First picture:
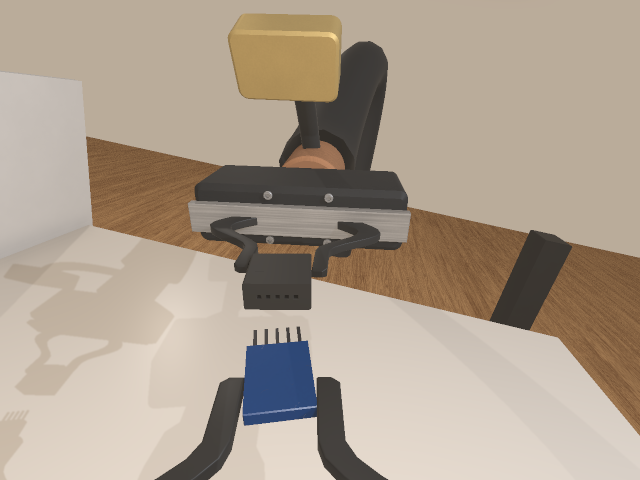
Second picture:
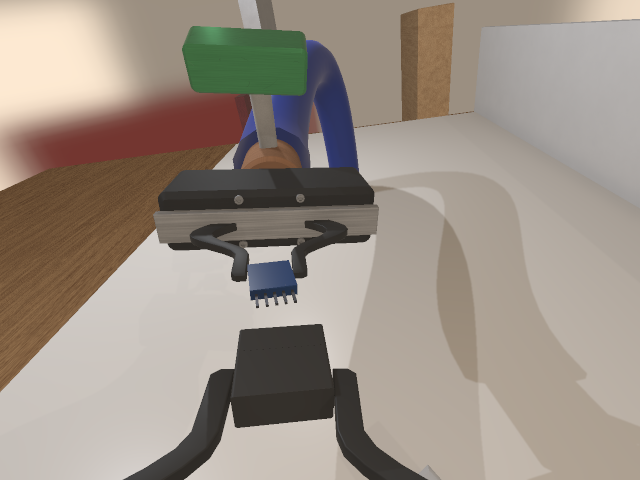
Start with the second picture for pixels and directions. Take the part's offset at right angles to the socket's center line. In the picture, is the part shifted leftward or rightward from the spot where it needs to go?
It's shifted leftward.
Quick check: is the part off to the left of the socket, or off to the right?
It's off to the left.
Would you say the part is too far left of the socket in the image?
Yes
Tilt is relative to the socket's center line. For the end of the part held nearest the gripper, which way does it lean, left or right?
left
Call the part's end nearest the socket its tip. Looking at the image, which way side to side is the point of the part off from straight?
Right
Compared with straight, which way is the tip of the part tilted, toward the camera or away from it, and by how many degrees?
Toward the camera, 4°
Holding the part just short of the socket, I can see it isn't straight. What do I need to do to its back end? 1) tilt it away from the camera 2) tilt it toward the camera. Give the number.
2
